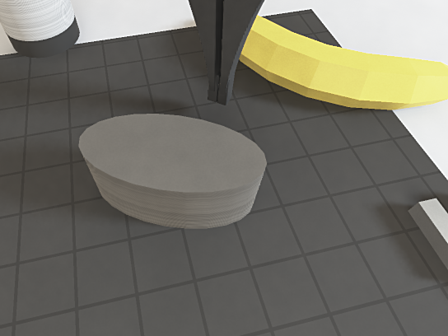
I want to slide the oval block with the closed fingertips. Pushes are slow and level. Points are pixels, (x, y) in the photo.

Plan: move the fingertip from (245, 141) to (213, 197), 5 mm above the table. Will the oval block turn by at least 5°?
Yes

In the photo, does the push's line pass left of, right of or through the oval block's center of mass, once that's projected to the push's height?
Right of it

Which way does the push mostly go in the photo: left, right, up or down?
down
